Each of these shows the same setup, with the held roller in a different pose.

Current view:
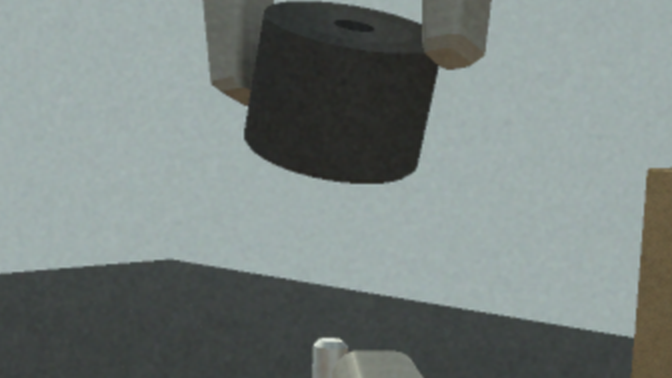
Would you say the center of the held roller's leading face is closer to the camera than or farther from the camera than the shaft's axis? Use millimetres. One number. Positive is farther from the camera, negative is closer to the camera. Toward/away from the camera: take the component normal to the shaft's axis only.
-4.0
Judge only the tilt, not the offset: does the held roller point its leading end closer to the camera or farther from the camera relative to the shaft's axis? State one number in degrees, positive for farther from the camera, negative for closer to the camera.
15
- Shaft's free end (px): (331, 340)

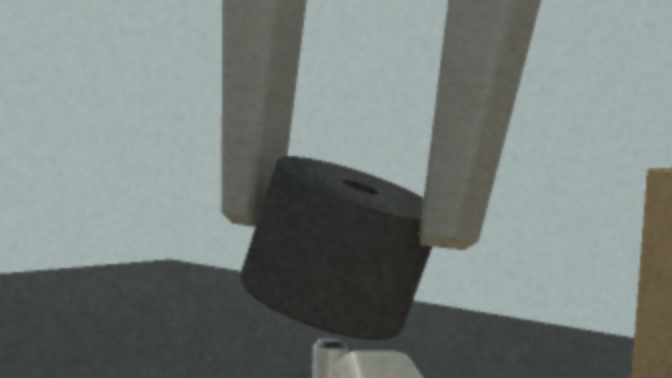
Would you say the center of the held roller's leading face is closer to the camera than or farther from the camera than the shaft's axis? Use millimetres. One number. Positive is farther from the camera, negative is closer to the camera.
1.1
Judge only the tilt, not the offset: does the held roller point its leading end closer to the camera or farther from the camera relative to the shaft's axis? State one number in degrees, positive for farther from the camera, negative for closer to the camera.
7
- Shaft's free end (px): (331, 340)

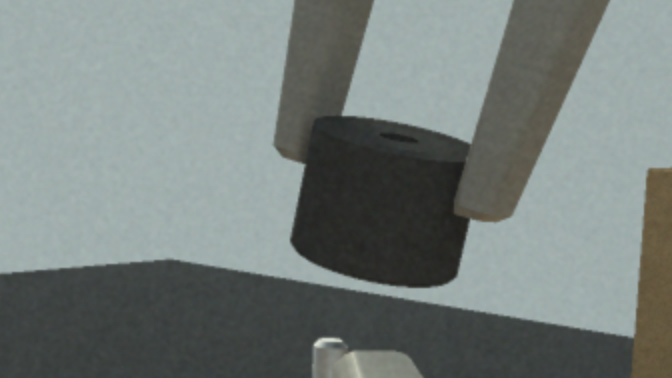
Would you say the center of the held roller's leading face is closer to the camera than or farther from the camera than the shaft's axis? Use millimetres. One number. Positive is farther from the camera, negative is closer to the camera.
4.6
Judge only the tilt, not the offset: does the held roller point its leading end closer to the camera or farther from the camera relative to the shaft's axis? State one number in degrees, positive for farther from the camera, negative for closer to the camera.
8
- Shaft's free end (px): (331, 340)

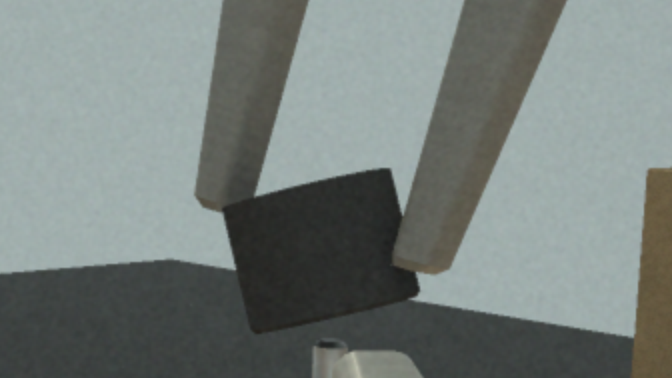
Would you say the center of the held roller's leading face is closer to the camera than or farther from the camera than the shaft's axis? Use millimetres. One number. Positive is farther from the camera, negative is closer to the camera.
-3.7
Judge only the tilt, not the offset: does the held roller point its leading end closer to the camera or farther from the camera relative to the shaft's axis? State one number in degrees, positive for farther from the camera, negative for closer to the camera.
-7
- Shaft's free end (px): (331, 340)

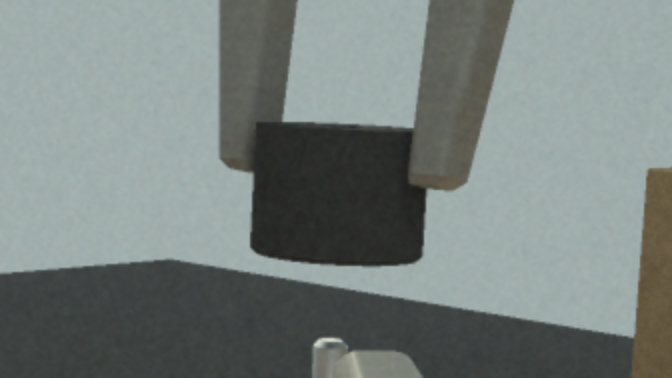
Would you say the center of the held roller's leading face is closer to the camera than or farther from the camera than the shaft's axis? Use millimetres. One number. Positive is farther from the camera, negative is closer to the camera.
0.0
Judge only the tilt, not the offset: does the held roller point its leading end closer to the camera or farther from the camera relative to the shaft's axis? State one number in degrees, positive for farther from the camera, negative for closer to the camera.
0
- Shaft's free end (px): (331, 340)

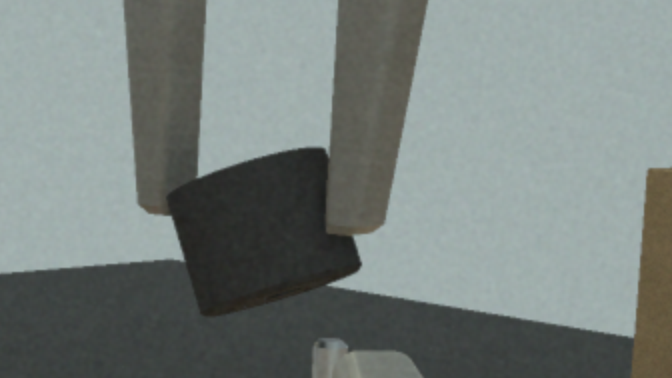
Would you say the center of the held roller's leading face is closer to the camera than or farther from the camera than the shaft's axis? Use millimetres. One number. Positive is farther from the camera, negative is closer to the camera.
3.9
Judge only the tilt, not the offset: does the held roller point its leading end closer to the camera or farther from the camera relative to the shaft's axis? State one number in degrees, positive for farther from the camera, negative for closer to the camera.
-12
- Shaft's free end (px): (331, 340)

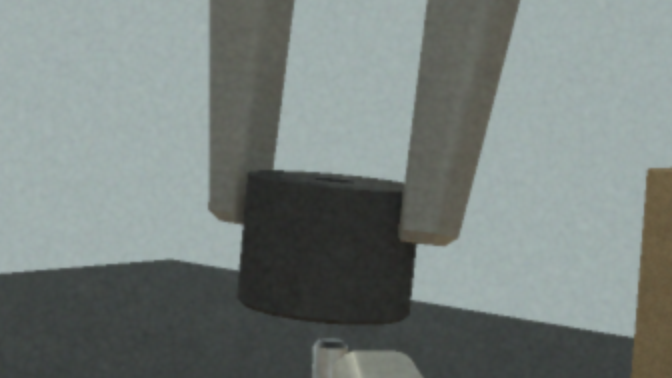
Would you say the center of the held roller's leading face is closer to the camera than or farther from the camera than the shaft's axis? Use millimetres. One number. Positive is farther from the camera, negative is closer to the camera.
-2.2
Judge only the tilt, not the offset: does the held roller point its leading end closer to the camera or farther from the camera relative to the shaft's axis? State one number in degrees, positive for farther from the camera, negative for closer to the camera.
1
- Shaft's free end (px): (331, 340)

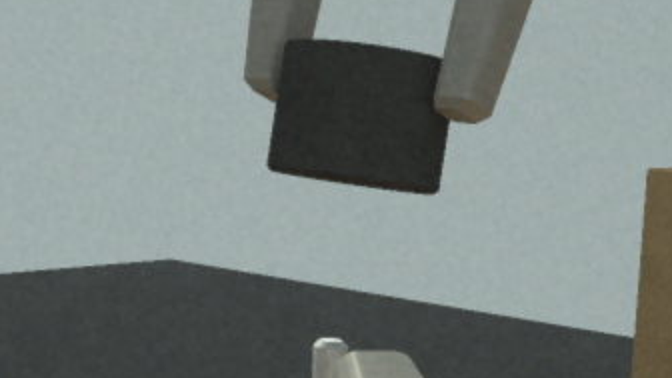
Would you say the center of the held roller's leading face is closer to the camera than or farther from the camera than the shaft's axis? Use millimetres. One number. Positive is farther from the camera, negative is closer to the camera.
-0.2
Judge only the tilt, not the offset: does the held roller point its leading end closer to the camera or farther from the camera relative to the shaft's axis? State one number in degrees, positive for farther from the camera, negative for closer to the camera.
-6
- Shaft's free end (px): (331, 340)
